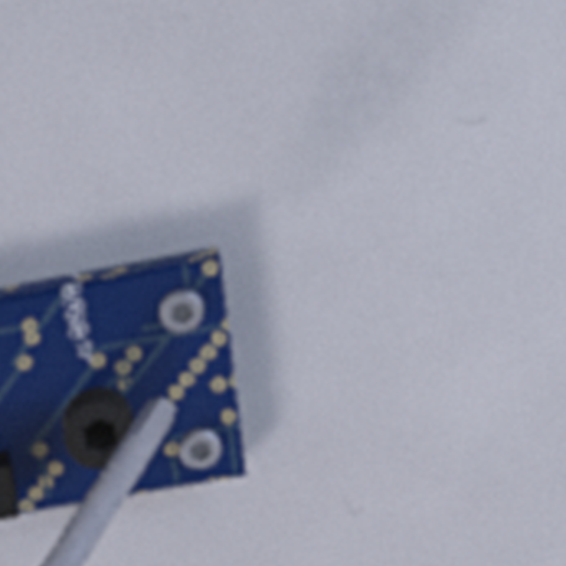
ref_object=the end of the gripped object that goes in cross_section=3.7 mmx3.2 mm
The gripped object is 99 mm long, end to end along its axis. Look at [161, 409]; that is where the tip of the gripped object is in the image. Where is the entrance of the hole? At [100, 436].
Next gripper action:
Swing the gripped object's rear end 22° right and 2° towards the camera, pivoting on its leading end. Roll it 13° counterclockwise, as seen from its rear end. Shift the gripped object 7.8 mm left and 5.2 mm away from the camera. Then push it straight in.
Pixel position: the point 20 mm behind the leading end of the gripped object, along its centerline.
[108, 492]
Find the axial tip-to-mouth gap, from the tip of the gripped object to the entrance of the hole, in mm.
8.3 mm
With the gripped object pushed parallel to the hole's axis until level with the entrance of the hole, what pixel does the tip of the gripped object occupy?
[155, 384]
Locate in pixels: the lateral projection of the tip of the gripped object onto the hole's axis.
[103, 462]
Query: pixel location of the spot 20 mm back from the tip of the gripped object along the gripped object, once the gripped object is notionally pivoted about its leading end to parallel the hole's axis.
[177, 479]
